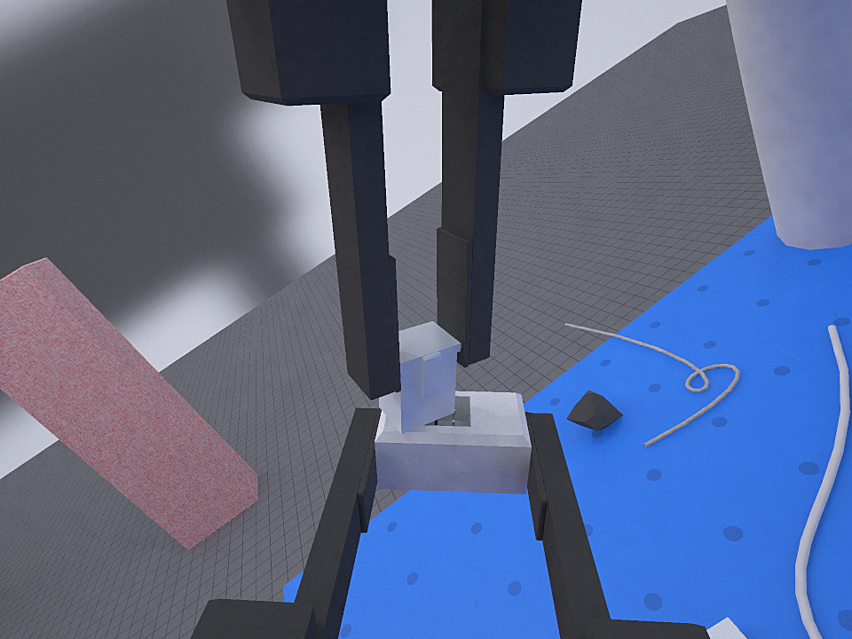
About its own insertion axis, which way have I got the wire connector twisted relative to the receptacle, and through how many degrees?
Counterclockwise, through 35 degrees.
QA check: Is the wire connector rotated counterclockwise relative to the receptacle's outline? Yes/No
Yes
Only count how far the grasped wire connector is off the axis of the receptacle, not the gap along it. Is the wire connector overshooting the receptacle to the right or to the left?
left
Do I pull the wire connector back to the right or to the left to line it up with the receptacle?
right
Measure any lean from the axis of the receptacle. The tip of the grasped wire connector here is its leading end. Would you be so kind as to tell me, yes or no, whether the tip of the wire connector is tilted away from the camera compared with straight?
Yes
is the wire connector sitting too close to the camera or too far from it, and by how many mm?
too close to the camera, 1 mm
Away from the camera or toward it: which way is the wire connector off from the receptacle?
toward
